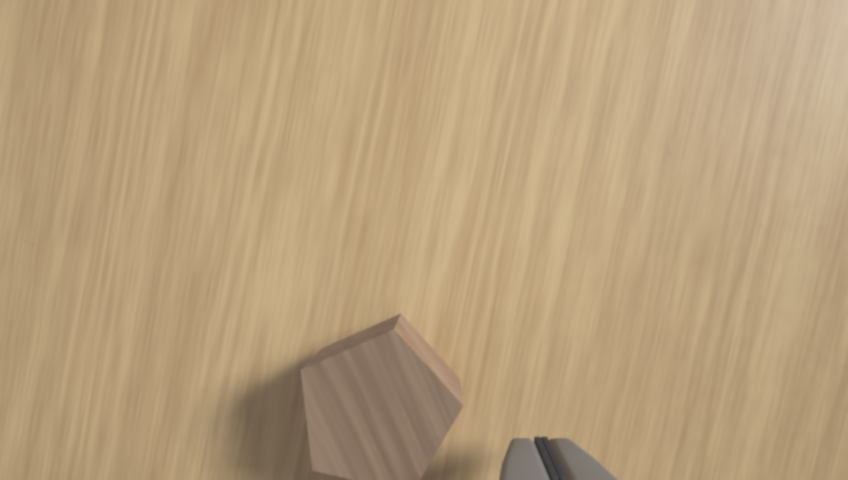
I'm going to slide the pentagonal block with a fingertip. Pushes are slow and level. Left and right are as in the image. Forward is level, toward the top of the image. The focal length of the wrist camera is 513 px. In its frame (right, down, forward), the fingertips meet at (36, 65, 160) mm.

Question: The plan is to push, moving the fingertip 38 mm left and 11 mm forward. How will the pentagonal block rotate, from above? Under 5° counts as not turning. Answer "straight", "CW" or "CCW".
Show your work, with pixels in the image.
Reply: The push goes from (540, 448) to (416, 412).
In the image, it goes mostly left.
The center of mass is at (381, 398). Projected to the push's height, it's at (379, 403).
The push's line passes through the center of mass.
Pushing left, through the center of mass, slides it with almost no turn.
Answer: straight

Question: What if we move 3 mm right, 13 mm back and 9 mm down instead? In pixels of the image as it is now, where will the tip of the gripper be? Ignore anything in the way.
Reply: (544, 475)
